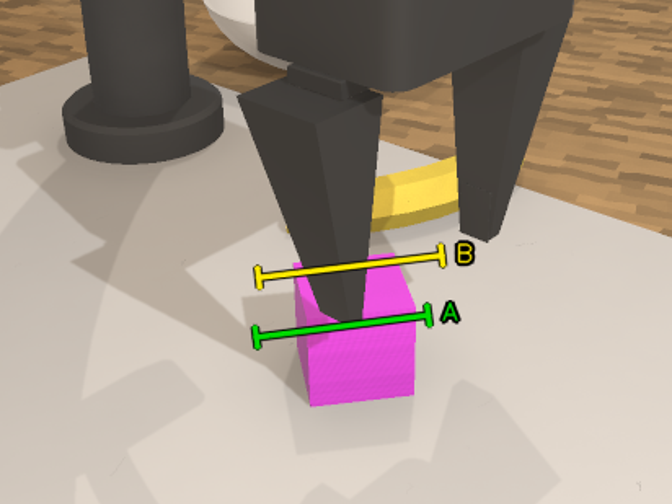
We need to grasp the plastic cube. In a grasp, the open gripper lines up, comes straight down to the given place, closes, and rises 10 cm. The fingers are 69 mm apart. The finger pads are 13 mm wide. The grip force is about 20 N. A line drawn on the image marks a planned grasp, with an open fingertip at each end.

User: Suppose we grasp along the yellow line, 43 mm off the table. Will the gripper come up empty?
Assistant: Yes.
